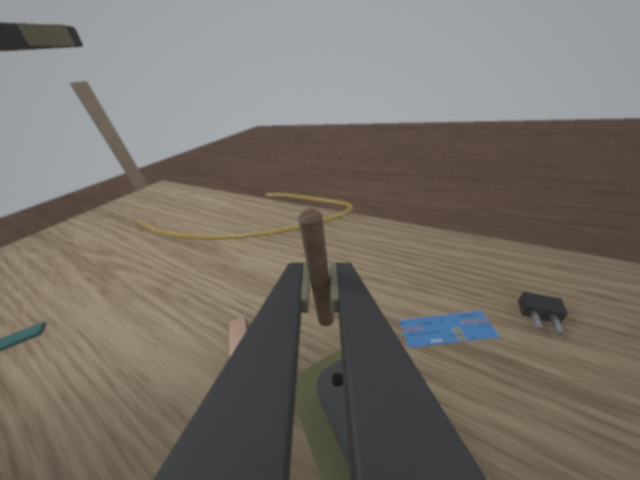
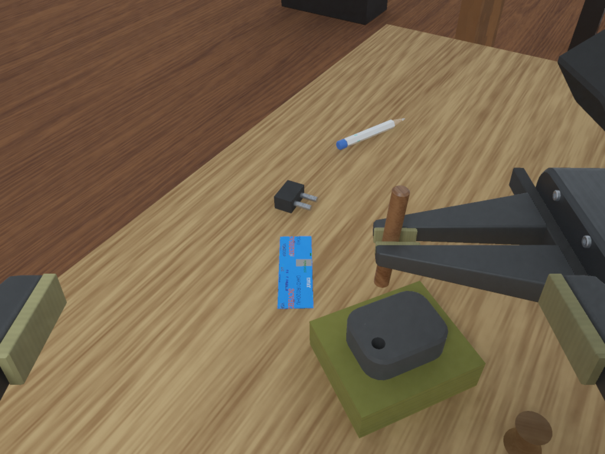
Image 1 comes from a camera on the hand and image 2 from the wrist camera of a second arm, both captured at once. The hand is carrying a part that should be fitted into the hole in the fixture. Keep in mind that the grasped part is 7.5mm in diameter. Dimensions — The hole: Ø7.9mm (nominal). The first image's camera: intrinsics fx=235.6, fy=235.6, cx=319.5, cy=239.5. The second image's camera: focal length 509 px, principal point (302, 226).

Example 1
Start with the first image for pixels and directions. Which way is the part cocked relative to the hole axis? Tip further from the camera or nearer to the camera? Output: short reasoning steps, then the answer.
If it were straight, the part would be seen about 35° from end-on
It's seen about 32° from end-on
Its upper end leans 35 - 32 = 3° nearer to the camera, so its tip points further from the camera
=> Further
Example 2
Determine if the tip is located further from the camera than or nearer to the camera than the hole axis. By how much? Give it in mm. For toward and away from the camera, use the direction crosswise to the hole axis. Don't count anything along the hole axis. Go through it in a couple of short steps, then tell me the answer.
The first image: tip at (326, 320), hole at (337, 379)
The second image: tip at (381, 283), hole at (378, 343)
Let g be the gap along the axis, d the offset away from the first image's camera, and s the offset to the right in the first image
s ≈ -0.5 mm
In the first image it looks 23.6 mm out along the axis: 0.39 g + 0.92 d = 23.6
In the second image it looks 28.5 mm out along the axis: 0.57 g - 0.25 d + 0.79 s = 28.5
Solving: g = 52.2 mm, d = 3.5 mm
=> Further, 3.5 mm
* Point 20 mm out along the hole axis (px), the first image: (334, 362)
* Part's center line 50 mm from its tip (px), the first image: (312, 234)
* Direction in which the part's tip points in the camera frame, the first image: [0.10, 0.77, 0.63]
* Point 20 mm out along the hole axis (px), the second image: (381, 321)
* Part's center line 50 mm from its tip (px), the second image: (398, 204)
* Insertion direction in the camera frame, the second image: [0.02, 0.73, 0.69]
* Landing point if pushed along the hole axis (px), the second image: (373, 344)
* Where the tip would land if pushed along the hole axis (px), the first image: (335, 373)
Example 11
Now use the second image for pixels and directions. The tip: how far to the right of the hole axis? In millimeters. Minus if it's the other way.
-2.8
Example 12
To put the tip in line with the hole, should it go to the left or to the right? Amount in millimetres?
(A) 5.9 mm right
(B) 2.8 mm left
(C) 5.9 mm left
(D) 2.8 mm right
D
